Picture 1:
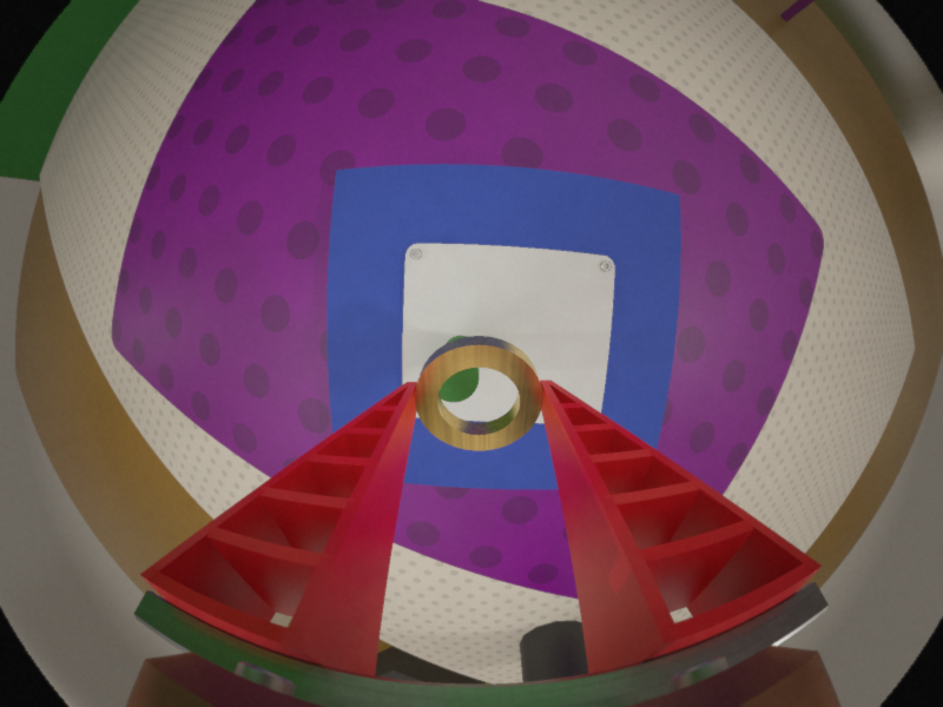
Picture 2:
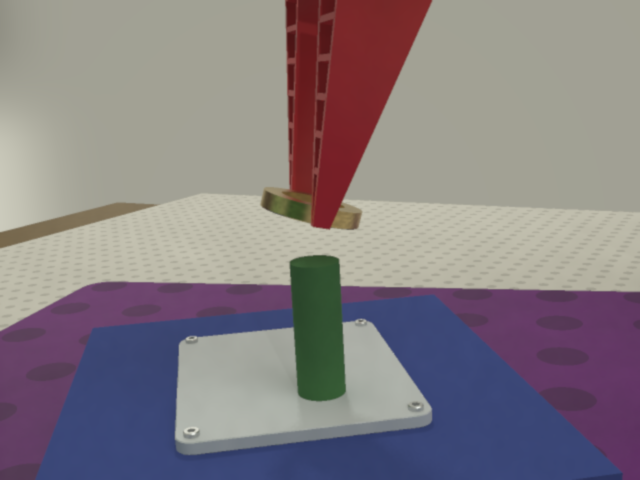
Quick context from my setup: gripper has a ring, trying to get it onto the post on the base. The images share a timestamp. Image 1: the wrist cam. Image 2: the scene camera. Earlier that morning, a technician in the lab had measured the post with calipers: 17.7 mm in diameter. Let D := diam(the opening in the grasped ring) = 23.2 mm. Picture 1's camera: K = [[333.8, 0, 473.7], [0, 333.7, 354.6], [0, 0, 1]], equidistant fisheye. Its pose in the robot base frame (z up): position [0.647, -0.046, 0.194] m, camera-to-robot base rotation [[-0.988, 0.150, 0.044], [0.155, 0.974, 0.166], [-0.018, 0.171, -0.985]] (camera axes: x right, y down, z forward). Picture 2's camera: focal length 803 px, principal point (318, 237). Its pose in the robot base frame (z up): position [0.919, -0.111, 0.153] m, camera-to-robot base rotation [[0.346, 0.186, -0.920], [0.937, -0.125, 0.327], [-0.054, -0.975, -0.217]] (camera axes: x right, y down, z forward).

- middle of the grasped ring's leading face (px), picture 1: (478, 391)
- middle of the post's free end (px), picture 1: (452, 377)
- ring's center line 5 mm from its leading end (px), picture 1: (478, 401)
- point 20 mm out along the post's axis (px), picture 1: (447, 394)
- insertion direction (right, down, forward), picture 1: [0.02, -0.17, 0.99]
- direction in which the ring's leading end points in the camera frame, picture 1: [0.01, -0.45, 0.89]
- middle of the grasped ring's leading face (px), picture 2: (309, 216)
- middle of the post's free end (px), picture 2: (314, 261)
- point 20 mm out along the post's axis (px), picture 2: (311, 205)
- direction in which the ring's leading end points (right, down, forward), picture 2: [-0.23, 0.96, 0.15]
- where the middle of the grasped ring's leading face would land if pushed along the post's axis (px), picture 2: (311, 255)
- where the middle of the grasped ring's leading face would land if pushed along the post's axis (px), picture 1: (478, 379)

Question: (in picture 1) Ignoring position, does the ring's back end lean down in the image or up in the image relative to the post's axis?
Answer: down

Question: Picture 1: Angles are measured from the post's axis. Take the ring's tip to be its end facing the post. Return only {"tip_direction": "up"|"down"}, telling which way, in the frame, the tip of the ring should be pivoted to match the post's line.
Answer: {"tip_direction": "down"}

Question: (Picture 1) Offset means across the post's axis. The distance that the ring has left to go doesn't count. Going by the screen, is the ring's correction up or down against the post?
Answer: The correction is up on the screen.

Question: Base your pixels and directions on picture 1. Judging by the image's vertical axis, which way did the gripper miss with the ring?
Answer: Down

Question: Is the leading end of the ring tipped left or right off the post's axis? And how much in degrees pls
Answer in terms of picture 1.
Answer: 0°

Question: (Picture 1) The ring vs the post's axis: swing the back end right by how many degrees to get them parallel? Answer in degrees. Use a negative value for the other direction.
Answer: 0
